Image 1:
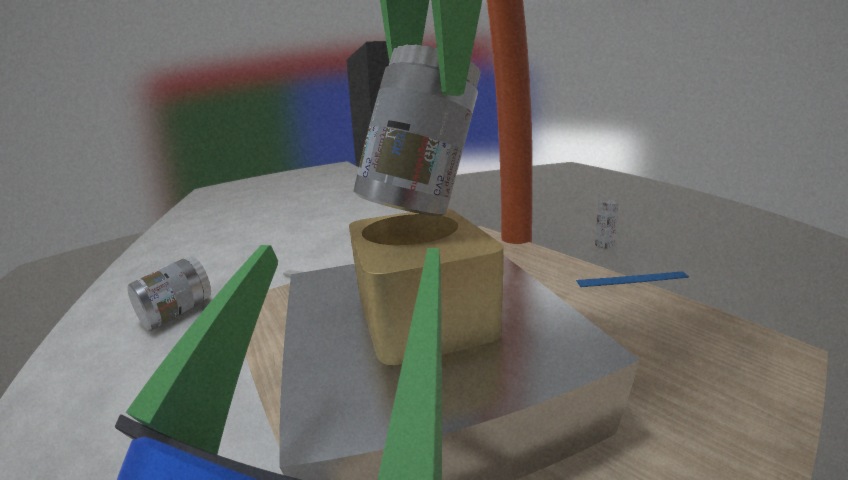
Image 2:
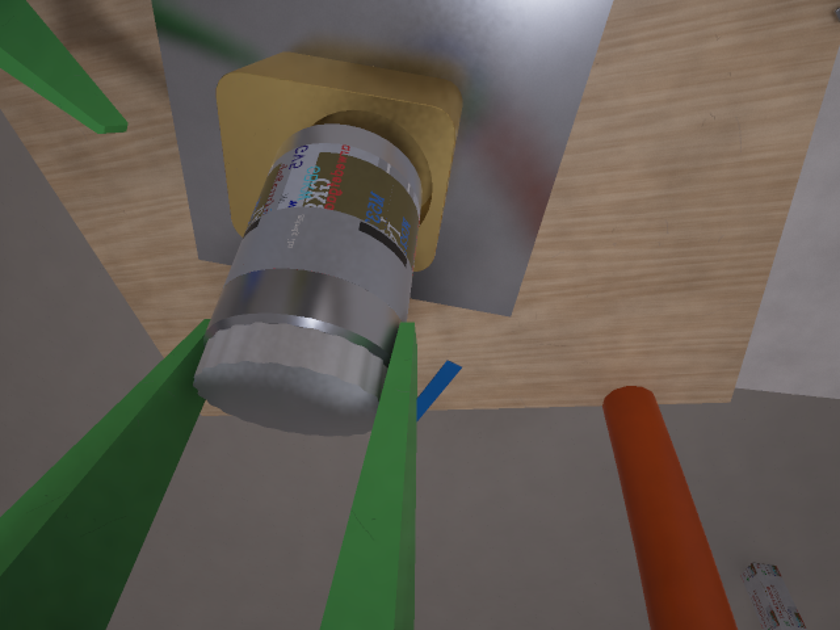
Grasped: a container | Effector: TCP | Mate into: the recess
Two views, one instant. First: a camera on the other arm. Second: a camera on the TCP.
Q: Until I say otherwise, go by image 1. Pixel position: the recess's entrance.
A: (409, 227)
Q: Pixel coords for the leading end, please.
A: (399, 204)
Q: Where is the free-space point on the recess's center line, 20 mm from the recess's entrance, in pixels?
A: (407, 199)
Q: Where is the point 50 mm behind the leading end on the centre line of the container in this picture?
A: (417, 131)
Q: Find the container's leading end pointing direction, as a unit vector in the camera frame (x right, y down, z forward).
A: [-0.25, 0.95, 0.17]
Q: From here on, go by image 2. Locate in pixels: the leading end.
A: (349, 186)
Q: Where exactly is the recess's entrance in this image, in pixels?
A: (361, 185)
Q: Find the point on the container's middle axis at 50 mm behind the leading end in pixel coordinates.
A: (325, 278)
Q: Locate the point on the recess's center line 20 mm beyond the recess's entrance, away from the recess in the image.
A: (351, 202)
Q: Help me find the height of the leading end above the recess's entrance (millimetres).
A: 18 mm
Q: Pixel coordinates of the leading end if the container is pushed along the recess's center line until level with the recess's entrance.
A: (358, 172)
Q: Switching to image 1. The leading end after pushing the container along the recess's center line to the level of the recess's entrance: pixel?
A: (401, 229)
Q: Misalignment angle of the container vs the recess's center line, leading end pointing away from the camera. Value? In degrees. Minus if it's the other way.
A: -8.5
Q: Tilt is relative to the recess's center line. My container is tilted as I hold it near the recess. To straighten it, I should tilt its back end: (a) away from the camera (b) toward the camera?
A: b
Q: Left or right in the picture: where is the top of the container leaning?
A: Right
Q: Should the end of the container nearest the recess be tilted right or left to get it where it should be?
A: right
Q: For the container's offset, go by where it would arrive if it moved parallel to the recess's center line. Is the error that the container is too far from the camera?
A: No
